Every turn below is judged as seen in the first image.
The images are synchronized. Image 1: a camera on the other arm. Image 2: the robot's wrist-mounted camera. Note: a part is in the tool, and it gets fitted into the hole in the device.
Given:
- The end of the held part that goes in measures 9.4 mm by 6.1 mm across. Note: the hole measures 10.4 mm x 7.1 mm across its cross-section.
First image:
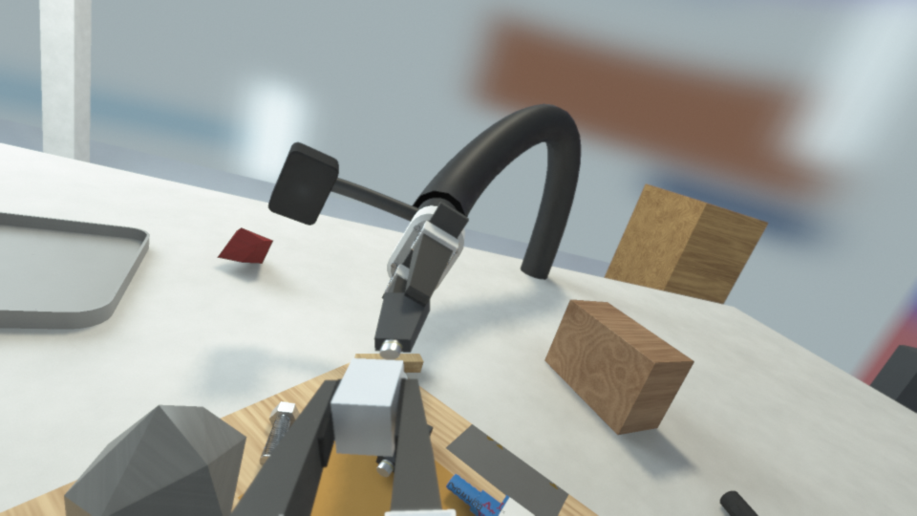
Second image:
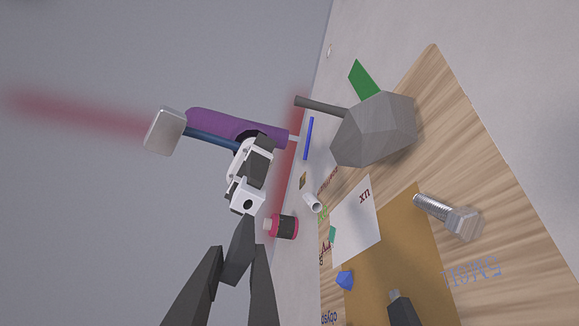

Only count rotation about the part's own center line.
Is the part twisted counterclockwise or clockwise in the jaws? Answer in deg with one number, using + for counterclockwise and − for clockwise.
31
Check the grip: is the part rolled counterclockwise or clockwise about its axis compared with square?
counterclockwise
